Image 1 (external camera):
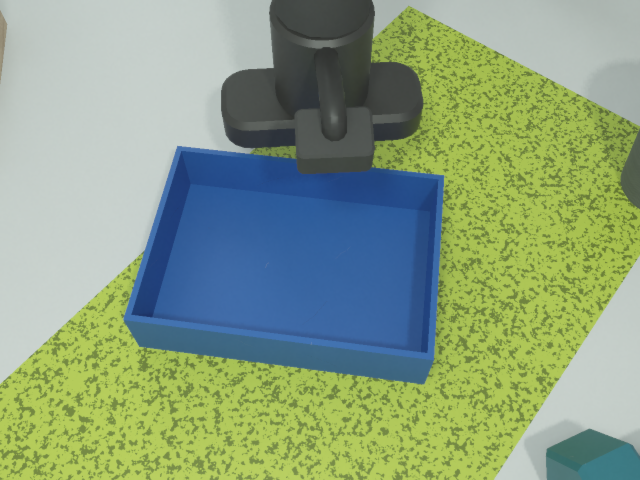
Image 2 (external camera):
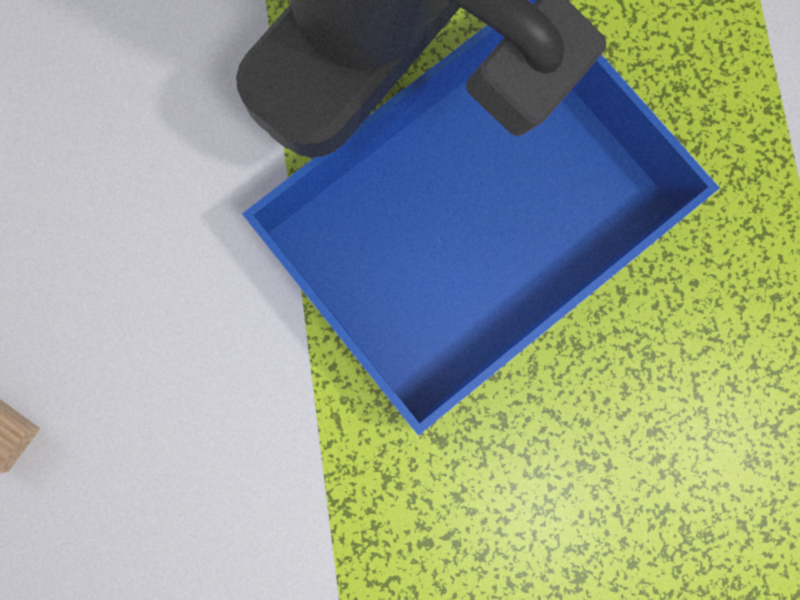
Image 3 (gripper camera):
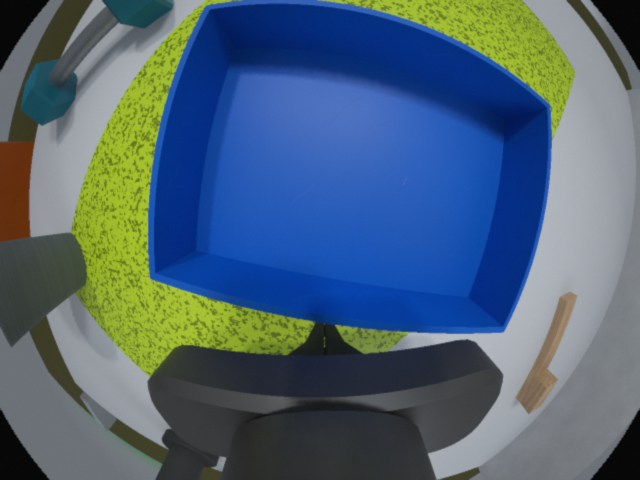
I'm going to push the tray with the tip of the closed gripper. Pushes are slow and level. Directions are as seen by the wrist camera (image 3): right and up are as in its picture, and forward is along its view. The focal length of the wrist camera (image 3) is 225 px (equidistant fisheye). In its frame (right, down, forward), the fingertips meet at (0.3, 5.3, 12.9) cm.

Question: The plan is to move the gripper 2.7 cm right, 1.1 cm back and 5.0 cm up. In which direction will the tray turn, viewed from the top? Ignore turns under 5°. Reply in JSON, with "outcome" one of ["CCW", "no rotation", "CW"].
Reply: {"outcome": "CCW"}
